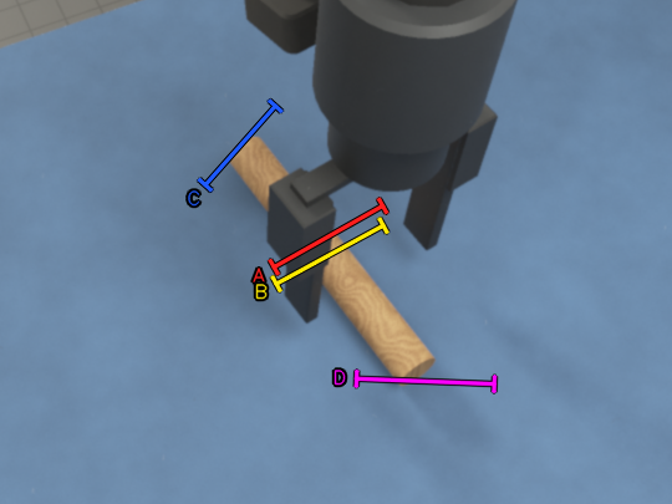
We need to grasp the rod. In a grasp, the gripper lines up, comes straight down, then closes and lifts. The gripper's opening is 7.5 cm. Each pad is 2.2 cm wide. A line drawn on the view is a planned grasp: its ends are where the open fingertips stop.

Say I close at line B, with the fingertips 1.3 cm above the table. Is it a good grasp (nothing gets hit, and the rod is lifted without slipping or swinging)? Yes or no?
Yes
